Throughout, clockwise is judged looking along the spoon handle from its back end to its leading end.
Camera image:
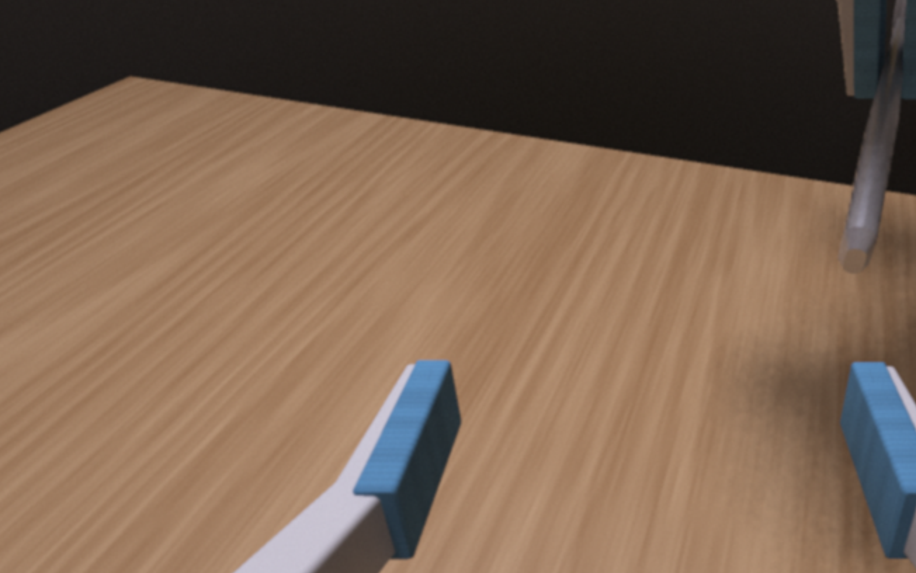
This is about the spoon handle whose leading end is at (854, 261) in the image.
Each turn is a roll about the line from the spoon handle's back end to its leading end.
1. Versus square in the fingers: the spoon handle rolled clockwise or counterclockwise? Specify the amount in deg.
10 degrees counterclockwise
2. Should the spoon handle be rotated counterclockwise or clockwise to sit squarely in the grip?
Clockwise
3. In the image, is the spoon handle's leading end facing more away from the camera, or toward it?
Toward
